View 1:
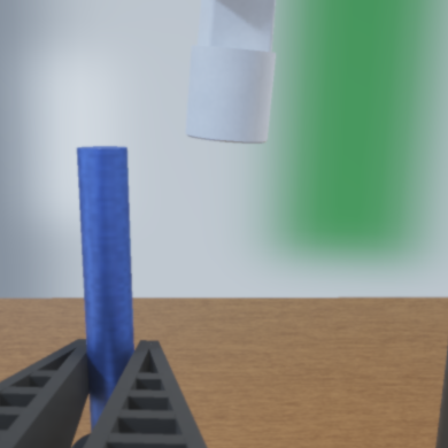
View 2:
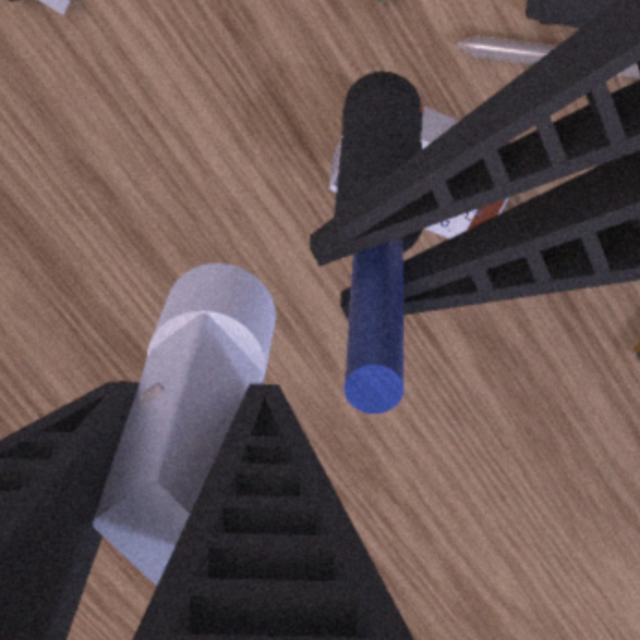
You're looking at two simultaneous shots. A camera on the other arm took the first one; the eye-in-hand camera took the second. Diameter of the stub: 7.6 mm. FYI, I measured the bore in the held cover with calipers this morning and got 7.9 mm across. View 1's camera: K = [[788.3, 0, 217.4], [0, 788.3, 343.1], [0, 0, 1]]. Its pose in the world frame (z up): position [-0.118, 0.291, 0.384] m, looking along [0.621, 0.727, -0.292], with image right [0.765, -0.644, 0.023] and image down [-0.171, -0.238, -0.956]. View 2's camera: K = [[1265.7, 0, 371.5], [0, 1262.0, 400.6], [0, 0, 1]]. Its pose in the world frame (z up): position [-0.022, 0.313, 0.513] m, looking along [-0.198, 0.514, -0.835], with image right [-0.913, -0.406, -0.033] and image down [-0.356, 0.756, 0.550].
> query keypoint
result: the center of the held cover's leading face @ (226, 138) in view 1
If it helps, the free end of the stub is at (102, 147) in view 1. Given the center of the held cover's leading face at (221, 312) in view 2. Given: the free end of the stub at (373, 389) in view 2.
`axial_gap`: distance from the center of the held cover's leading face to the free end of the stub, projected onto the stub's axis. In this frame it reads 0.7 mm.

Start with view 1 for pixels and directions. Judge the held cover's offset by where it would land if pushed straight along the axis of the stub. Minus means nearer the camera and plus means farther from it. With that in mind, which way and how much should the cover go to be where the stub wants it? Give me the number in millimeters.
-10.5 mm

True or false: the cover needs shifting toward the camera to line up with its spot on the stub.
True

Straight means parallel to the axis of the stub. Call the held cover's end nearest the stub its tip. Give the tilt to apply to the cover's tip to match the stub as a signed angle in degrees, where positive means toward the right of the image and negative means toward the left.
+5°

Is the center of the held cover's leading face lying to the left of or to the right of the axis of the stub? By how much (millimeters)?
right, 19.3 mm

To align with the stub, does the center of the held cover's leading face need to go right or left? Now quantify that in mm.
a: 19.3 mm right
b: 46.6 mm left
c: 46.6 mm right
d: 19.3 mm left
d

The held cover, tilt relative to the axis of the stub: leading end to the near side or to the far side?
far side

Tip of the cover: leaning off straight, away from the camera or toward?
Away
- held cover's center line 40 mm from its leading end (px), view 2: (168, 493)
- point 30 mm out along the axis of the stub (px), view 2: (369, 544)
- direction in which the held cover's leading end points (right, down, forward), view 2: [0.02, -0.49, 0.87]
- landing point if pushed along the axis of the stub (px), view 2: (222, 309)
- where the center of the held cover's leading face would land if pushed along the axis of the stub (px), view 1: (226, 143)
